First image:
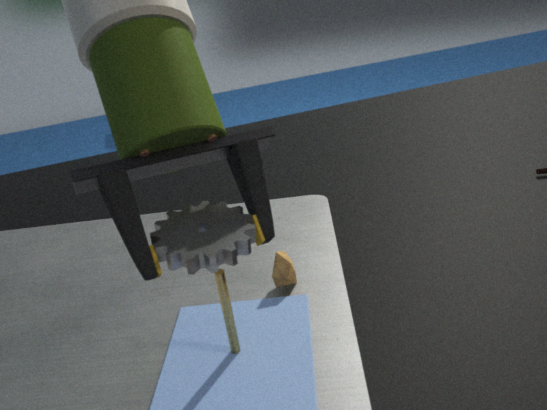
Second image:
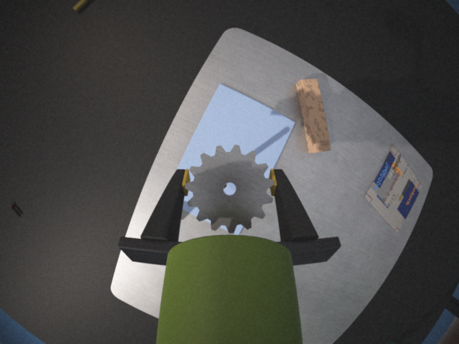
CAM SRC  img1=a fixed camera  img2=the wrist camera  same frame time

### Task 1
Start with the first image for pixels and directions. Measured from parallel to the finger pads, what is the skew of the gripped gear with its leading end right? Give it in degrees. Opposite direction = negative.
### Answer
0
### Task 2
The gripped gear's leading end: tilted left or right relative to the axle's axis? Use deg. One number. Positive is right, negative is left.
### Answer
-4
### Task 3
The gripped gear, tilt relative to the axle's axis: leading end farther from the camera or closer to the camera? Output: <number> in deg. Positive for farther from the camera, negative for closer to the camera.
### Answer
8
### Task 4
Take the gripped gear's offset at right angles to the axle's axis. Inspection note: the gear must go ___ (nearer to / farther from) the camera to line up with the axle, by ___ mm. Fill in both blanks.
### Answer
Farther from, 1.6 mm
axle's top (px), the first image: (219, 271)
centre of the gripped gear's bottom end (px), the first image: (205, 241)
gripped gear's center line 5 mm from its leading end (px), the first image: (203, 233)
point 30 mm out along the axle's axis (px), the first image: (208, 219)
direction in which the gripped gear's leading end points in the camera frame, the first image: [0.04, 0.85, 0.52]
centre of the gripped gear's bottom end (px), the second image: (229, 188)
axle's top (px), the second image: (222, 184)
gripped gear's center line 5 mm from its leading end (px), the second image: (229, 188)
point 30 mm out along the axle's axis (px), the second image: (222, 193)
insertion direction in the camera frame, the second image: [-0.03, -0.09, 1.00]
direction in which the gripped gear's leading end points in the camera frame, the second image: [0.00, 0.06, 1.00]
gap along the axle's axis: 19.4 mm
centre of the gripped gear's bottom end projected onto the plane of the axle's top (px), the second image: (228, 183)
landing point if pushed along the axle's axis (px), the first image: (212, 274)
